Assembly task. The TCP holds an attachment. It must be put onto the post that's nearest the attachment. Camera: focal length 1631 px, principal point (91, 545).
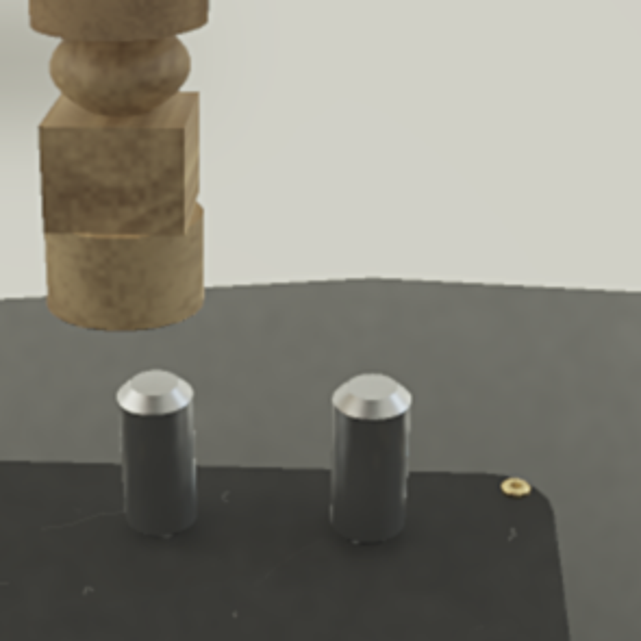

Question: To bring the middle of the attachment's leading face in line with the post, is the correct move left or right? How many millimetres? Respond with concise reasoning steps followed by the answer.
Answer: Leading end at (125, 302), post at (154, 383)
Gap along the axis ≈ 12.4 mm
Pushed straight on, it lands at (130, 379)
Its miss has a component of 23.6 px left
Scale that way ≈ 6.97 px/mm
Offset = 23.6 / 6.97 = 3.4 mm
So: Right, 3.4 mm
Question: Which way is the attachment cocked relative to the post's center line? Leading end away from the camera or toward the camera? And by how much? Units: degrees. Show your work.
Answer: Leading end at (125, 302)
30 mm back along its center line: (120, 85)
If it were straight, that would be at (111, 94)
The difference has a component of 10.0 px away from the camera
At about 2.81 px/mm, that's 10.0 / 2.81 = 3.6 mm
Its back end leans asin(3.6 / 30) = 7° that way, so its leading end points toward the camera
So: Toward, 7°
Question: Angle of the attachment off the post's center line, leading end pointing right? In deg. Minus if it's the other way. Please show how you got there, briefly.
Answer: Leading end at (125, 302)
30 mm back along its center line: (120, 85)
If it were straight, that would be at (111, 94)
The difference has a component of 9.0 px right
At about 7.72 px/mm, that's 9.0 / 7.72 = 1.2 mm
Its back end leans asin(1.2 / 30) = 2° that way, so its leading end points left
So: -2
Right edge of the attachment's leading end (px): (203, 300)
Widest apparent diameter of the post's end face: 49 px
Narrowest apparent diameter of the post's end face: 25 px
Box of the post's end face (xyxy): [129, 370, 178, 395]
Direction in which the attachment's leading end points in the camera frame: [0.03, 0.87, 0.49]
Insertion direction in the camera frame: [0.07, 0.81, 0.59]
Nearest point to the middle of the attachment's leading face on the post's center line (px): (149, 305)
